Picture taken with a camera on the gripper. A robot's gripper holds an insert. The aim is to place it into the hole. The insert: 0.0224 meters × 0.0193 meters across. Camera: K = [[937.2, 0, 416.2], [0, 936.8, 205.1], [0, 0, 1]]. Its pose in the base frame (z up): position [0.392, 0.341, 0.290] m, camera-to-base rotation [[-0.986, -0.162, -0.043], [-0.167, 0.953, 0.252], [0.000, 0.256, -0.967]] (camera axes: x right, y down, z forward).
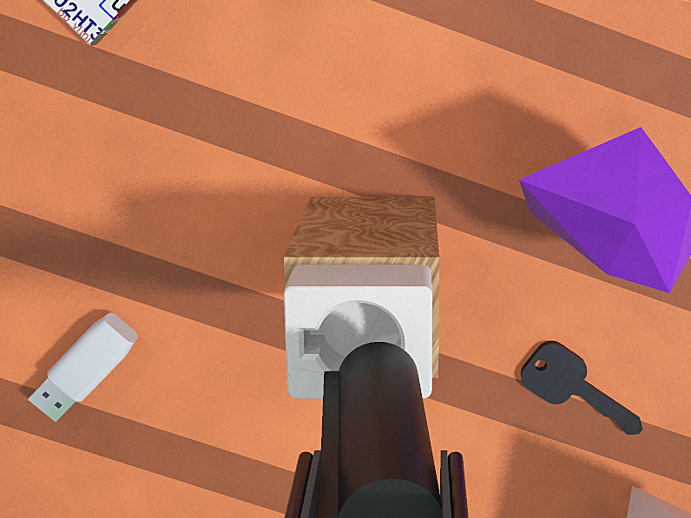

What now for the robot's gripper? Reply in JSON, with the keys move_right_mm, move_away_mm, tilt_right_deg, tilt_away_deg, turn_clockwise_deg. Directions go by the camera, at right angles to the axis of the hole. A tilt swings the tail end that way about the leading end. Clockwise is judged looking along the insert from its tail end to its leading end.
{"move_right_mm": -5.6, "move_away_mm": -6.2, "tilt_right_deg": -4, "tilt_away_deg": 0, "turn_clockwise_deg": 0}
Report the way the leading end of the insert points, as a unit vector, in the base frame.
[0.08, 0.00, -1.00]
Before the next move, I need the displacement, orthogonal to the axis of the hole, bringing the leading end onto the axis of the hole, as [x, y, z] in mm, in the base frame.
[5.9, -5.9, 0.0]
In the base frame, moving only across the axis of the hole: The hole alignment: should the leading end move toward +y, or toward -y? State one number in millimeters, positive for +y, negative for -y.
-5.9
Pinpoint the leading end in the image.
(378, 379)
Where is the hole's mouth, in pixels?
(358, 343)
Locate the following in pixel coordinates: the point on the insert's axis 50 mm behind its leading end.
(388, 497)
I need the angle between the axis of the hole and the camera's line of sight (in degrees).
23°
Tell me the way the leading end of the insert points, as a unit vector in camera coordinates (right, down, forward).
[-0.08, -0.26, 0.96]
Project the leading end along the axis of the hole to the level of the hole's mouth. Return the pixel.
(378, 369)
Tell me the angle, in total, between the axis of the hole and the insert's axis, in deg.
4°
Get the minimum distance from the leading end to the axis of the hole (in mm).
8.4 mm
